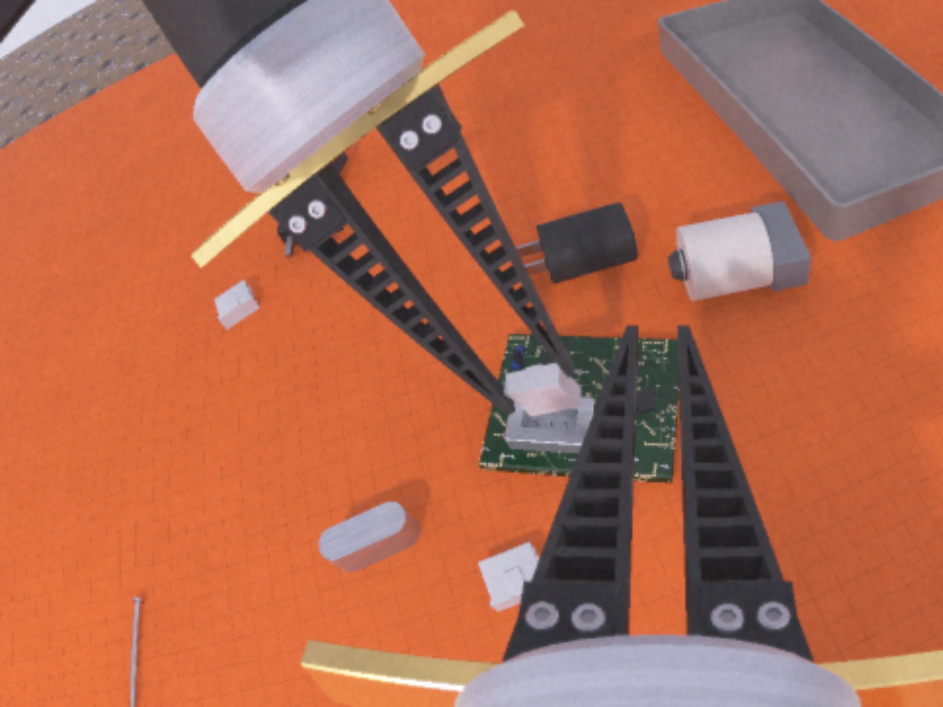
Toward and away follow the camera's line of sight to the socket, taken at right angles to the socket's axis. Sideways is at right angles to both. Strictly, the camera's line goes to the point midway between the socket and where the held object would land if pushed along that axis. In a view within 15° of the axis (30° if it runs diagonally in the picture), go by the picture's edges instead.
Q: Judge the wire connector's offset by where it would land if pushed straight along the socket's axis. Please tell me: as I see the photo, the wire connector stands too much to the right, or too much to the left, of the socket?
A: Too much to the right
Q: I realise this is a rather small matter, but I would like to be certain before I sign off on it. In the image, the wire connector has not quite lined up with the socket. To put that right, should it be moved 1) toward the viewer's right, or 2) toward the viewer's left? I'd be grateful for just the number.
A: 2
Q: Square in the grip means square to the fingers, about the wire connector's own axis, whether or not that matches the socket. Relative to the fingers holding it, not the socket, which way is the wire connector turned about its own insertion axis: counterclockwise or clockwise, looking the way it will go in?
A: Clockwise
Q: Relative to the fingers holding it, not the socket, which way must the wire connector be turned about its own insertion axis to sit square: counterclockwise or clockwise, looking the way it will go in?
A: Counterclockwise
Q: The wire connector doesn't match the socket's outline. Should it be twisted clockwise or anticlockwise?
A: clockwise
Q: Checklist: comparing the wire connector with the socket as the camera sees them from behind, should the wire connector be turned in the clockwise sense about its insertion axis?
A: Yes
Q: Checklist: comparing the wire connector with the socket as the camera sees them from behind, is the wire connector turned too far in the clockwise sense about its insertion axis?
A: No
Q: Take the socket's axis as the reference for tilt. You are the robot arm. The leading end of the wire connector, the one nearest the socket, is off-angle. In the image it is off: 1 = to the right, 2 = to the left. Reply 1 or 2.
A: 1
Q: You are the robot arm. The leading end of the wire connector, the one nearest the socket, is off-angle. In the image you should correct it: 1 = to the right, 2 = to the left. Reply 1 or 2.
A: 2
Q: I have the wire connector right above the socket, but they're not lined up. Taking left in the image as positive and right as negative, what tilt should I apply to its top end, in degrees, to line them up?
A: -17°
